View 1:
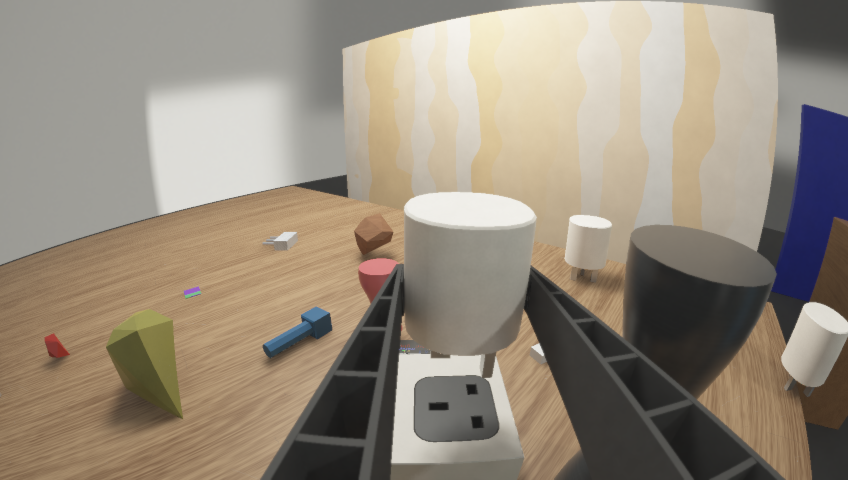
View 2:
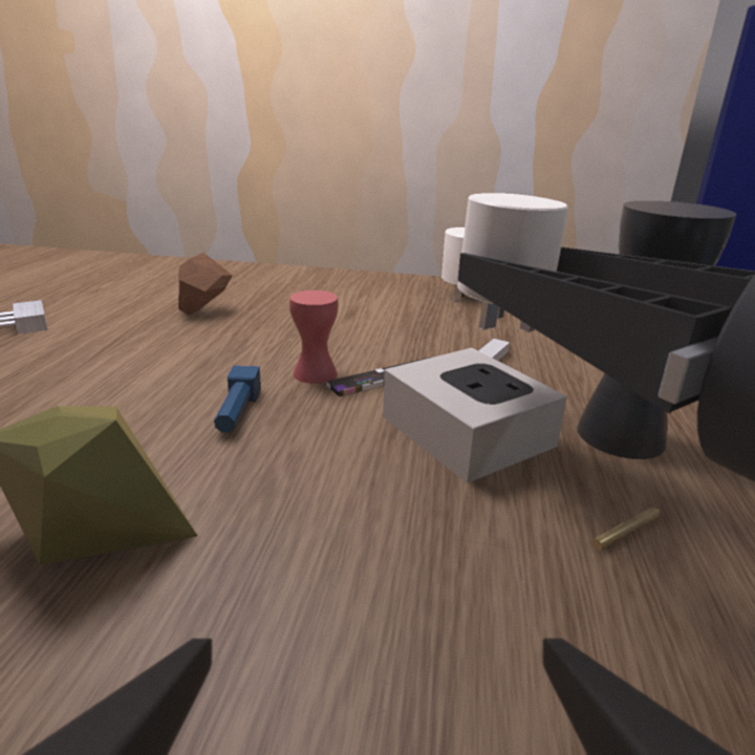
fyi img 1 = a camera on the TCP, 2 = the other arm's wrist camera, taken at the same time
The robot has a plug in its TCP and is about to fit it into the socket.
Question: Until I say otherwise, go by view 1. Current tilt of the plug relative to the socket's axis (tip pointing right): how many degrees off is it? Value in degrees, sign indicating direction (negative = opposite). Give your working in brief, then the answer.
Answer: Tip at (458,356)
50 mm back along its center line: (467,241)
If it were straight, that would be at (463,240)
The difference has a component of 4.3 px right
At about 2.91 px/mm, that's 4.3 / 2.91 = 1.5 mm
Its top leans asin(1.5 / 50) = 2° that way, so its tip points left
Answer: -2
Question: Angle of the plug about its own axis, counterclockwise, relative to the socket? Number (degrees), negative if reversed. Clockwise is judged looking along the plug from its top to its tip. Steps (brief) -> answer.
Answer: Across its tip, its midline runs from (430,356) to (486,355)
Matched to the socket, that would run from (430,356) to (486,355)
So it's rolled about 0°
Answer: 0
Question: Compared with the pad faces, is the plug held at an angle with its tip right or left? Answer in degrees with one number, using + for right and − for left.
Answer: -2
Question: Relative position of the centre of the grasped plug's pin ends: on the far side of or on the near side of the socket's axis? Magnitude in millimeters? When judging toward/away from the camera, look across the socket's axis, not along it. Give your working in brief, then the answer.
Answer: View 1: tip at (458,356), socket at (454,405)
View 2: tip at (497,326), socket at (485,382)
Let g be the gap along the axis, d the offset away from view 1's camera, and s the offset to the right in view 1
s ≈ 0.3 mm
In view 1 it looks 20.5 mm out along the axis: 0.68 g + 0.73 d = 20.5
In view 2 it looks 29.4 mm out along the axis: 0.9 g + 0.33 d + 0.27 s = 29.4
Solving: g = 33.8 mm, d = -3.4 mm
Answer: Near side, 3.4 mm
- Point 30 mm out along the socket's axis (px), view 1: (457,357)
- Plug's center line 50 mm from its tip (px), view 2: (513,227)
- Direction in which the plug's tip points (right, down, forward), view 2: [-0.06, 0.90, 0.43]
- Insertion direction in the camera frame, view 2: [-0.03, 0.90, 0.44]
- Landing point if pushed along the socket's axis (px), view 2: (490,384)
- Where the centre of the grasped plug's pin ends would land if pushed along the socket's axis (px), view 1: (455,410)
